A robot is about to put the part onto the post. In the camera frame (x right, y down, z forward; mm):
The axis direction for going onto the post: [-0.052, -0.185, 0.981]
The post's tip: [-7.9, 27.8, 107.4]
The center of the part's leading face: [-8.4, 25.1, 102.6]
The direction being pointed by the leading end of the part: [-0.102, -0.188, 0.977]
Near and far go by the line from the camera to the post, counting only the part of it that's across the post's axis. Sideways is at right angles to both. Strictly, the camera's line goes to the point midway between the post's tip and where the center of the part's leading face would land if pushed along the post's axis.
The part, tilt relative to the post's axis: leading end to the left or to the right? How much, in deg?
Left, 3°
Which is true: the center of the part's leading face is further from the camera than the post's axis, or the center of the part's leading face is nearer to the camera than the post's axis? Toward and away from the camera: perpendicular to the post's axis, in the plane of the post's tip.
Nearer
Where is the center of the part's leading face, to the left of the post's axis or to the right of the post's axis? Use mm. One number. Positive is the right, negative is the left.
-1.0
